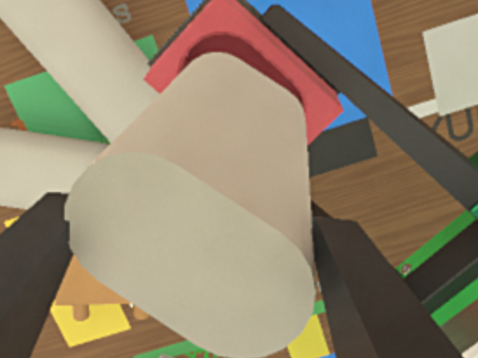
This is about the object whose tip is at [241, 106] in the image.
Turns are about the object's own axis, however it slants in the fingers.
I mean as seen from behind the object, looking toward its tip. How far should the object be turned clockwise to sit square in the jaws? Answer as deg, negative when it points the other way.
-27

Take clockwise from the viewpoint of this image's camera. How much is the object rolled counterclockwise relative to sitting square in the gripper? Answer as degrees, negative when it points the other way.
-27

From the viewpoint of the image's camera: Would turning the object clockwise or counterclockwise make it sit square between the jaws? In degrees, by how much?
27 degrees counterclockwise
